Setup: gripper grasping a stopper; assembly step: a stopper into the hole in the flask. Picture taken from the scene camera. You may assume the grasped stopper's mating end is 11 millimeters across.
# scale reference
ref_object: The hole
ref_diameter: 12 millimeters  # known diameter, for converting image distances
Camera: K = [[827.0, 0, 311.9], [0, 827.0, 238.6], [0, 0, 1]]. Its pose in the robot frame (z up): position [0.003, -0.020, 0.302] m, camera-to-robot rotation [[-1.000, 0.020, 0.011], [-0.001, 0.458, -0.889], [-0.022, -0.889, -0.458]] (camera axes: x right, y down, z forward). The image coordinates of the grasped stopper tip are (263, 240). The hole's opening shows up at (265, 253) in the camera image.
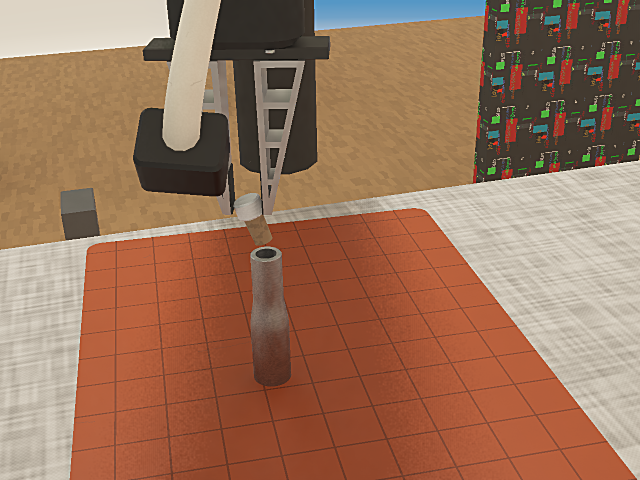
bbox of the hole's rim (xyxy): [255, 248, 276, 258]
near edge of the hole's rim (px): (266, 258)
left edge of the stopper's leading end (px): (255, 243)
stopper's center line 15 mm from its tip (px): (253, 217)
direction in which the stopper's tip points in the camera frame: [0.35, 0.84, 0.41]
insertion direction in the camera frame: [0.02, 0.89, 0.46]
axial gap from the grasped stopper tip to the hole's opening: 8 mm
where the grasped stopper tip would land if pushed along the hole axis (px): (264, 254)
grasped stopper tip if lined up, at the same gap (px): (265, 240)

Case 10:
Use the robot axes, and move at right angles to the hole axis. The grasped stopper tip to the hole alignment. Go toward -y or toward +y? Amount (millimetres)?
1 mm -y

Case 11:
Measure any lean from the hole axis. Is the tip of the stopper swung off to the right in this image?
Yes.

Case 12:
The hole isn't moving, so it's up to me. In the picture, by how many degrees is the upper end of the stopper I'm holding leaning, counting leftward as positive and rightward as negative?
19°

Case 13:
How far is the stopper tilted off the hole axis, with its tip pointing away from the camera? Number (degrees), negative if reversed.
-3

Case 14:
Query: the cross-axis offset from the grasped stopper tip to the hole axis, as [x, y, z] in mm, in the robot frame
[-0.8, -0.6, 0.0]

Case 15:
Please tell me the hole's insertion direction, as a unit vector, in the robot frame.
[0.00, 0.00, -1.00]

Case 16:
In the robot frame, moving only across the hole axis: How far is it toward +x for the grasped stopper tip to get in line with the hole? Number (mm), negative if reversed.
-1
